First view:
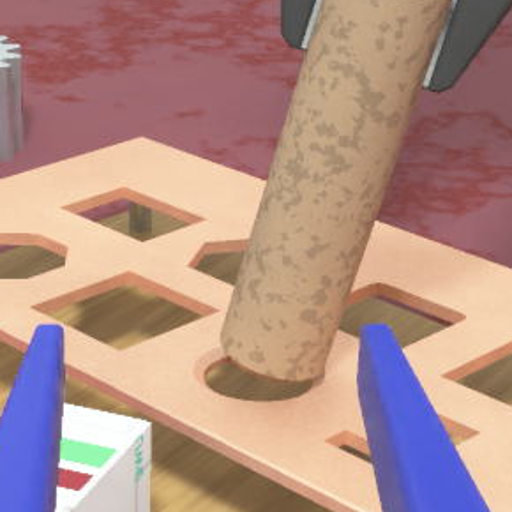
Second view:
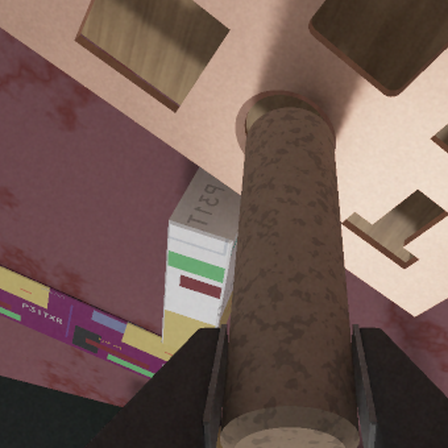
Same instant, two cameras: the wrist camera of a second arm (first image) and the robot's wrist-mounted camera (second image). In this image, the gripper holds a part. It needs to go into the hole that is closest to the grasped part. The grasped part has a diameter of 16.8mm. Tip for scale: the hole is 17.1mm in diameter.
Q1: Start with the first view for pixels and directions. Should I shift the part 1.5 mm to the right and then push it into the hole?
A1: Not yet. That move goes the wrong way. Tilt the part's tail end 14 degrees to the left and 2 degrees away from the viewer, pivoting on its tip. Move the part 1.5 mm to the left. Then guide it straight in.
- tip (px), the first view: (269, 359)
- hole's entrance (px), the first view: (259, 370)
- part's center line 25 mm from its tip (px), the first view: (316, 215)
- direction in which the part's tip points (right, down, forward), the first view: [-0.24, 0.83, 0.51]
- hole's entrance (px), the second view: (284, 137)
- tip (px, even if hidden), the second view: (289, 140)
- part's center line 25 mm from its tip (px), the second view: (289, 230)
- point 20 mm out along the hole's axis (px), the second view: (256, 202)
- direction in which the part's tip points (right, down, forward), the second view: [0.00, -0.73, 0.68]
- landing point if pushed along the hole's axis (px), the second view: (292, 135)
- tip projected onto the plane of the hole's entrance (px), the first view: (269, 369)

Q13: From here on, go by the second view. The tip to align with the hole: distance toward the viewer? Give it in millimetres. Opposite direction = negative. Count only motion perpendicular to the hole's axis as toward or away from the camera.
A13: -1.1

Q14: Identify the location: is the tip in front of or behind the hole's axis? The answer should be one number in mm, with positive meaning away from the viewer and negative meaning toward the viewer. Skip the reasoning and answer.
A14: -1.1
